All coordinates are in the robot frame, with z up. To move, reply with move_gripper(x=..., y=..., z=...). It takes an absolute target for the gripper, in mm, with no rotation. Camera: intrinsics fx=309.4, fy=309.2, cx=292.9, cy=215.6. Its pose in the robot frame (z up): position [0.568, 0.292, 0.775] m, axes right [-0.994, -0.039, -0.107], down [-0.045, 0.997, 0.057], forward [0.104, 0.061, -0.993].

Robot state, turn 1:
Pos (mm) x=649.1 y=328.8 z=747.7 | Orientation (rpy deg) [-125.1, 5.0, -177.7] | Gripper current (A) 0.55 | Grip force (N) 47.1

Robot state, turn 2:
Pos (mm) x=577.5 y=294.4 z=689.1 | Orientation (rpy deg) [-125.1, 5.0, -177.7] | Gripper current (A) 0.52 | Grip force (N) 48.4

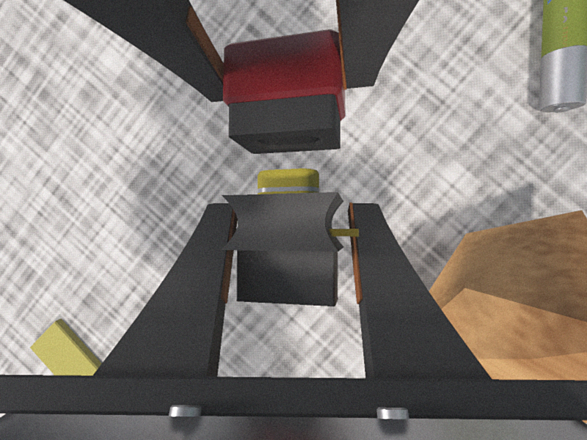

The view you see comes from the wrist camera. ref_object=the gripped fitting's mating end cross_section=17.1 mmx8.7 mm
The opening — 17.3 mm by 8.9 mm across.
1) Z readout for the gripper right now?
689.1
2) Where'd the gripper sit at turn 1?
x=649.1 y=328.8 z=747.7
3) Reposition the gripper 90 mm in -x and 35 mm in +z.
move_gripper(x=487.5, y=294.4, z=724.1)
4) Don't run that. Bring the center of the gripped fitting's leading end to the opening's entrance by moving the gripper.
move_gripper(x=578.0, y=286.4, z=688.2)
